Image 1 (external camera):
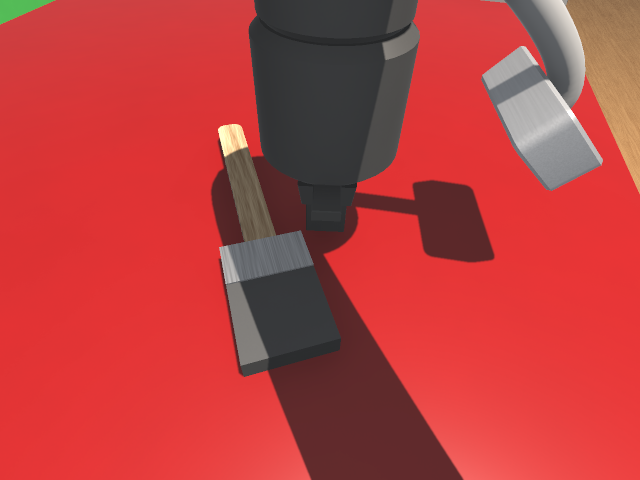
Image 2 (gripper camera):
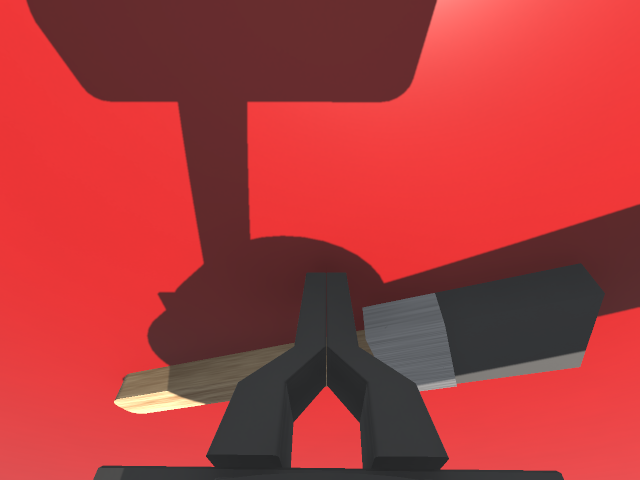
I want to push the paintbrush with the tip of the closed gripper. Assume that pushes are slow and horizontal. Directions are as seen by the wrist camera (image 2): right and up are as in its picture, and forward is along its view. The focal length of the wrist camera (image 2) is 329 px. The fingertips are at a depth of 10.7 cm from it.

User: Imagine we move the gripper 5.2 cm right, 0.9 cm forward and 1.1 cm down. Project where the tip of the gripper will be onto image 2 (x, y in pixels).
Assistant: (473, 323)

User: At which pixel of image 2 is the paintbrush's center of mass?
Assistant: (365, 356)

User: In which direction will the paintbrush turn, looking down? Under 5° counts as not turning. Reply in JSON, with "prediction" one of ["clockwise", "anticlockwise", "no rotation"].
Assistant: {"prediction": "clockwise"}

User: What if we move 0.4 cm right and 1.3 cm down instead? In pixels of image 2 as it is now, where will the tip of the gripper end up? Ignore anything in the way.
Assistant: (339, 335)

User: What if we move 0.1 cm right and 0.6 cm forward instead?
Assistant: (328, 292)

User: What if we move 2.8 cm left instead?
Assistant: (240, 296)

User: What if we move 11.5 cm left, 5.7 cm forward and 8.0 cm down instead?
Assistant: (93, 437)

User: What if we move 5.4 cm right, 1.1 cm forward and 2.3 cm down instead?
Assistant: (476, 354)
